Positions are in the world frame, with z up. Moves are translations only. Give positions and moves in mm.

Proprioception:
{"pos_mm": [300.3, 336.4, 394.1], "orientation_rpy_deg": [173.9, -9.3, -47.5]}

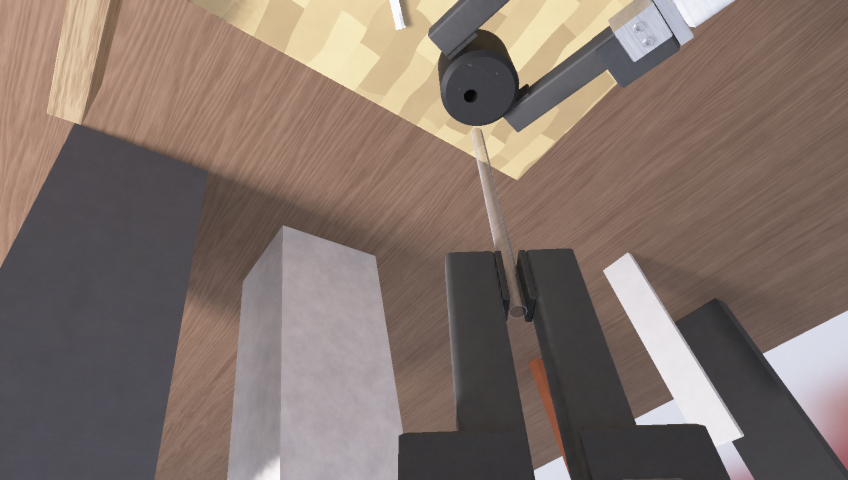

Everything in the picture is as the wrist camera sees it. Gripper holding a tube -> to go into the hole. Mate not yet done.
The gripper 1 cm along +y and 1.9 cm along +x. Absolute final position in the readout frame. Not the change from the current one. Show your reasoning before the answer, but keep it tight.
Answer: Now at [300.3, 336.4, 394.1]
Move by [19.0, 10.0, 0.0]
x: 300.3 + 19.0 = 319.3
y: 336.4 + 10.0 = 346.4
z: 394.1 + 0.0 = 394.1
Answer: [319.3, 346.4, 394.1]
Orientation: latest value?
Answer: [173.9, -9.3, -47.5]
